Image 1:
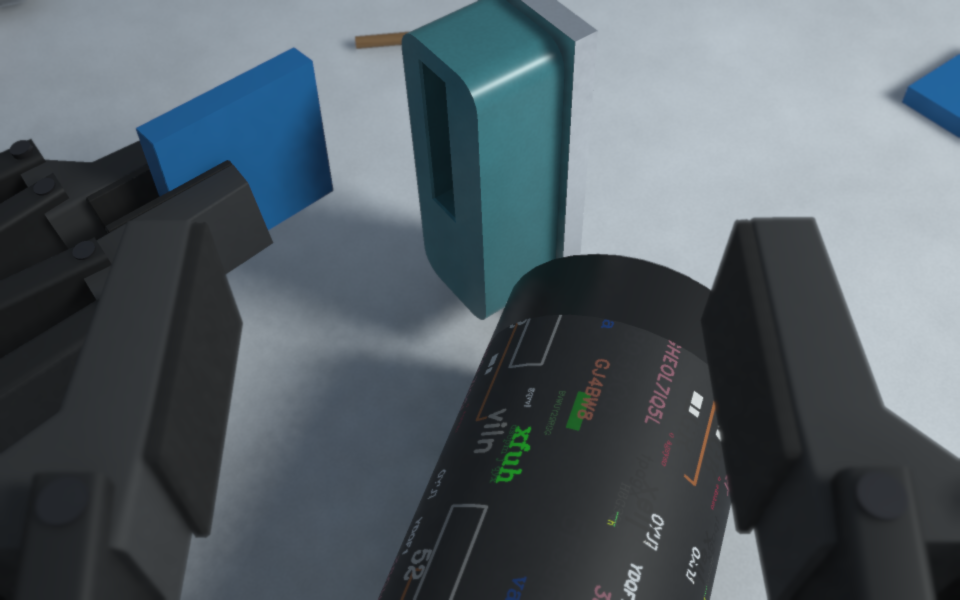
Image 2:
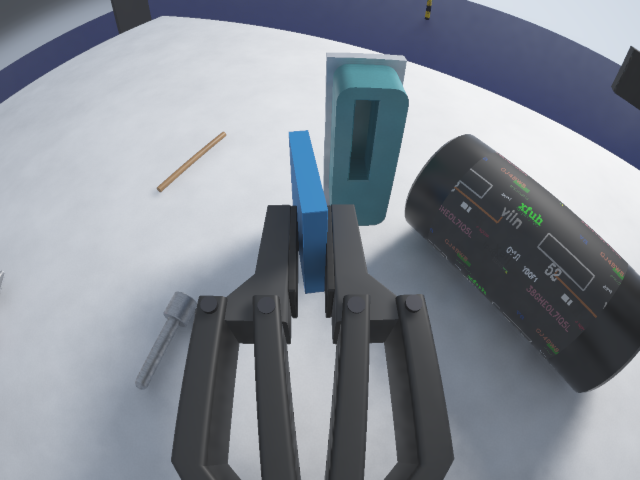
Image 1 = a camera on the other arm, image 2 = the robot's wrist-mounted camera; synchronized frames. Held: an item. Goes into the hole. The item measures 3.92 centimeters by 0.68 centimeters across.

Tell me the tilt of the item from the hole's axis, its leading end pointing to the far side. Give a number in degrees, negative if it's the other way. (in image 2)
1

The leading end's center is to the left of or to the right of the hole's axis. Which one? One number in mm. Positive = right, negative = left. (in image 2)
-26

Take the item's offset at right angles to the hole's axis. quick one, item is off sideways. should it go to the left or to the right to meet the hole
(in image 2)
to the right

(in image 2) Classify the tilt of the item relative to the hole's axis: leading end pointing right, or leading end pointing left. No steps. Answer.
left

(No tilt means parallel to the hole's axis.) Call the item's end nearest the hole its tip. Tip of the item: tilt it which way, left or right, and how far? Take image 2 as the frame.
8° to the right
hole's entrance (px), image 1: (438, 146)
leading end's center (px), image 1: (315, 122)
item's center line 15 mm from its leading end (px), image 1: (263, 152)
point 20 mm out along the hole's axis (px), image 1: (363, 184)
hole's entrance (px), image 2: (363, 144)
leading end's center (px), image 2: (299, 174)
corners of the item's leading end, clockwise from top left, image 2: (288, 131), (308, 129), (309, 210), (292, 212)
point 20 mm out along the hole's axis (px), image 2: (369, 175)
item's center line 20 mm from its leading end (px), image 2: (306, 211)
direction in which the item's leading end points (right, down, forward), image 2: [-0.14, -0.75, 0.65]
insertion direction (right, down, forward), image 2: [-0.01, -0.78, 0.63]
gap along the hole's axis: 18 mm
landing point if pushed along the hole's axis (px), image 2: (300, 146)
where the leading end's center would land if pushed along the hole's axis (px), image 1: (378, 92)
